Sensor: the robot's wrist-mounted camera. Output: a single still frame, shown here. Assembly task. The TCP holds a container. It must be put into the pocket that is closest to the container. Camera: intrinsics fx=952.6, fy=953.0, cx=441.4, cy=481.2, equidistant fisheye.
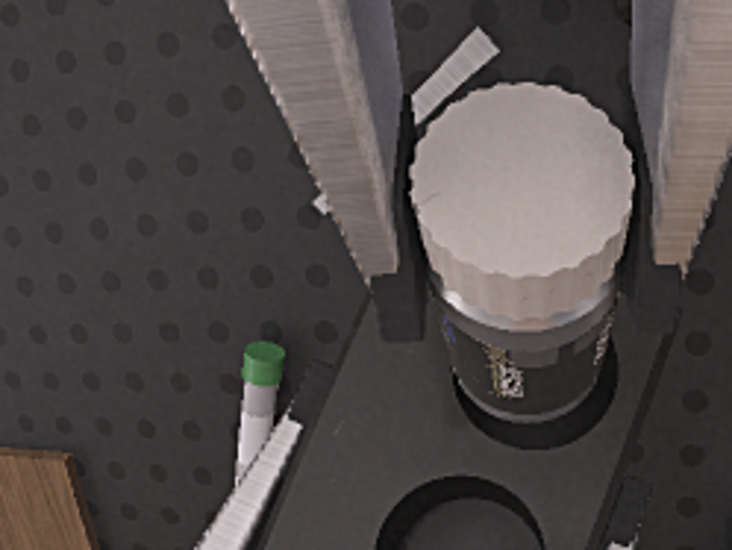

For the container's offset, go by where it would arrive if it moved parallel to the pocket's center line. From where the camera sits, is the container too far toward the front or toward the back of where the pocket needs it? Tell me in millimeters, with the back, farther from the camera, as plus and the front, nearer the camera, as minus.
+1.2 mm

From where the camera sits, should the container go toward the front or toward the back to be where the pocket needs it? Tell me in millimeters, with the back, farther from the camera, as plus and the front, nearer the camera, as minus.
-1.2 mm

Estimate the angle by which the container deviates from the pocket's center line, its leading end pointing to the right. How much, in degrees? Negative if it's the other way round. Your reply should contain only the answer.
0
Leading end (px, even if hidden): (527, 352)
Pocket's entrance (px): (535, 368)
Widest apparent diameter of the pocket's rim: 167 px
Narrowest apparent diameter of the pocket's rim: 158 px
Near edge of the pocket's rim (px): (537, 450)
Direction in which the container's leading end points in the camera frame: [0.09, 0.17, 0.98]
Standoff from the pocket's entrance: 5.0 mm
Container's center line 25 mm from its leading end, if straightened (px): (524, 293)
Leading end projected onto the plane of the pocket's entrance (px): (527, 361)
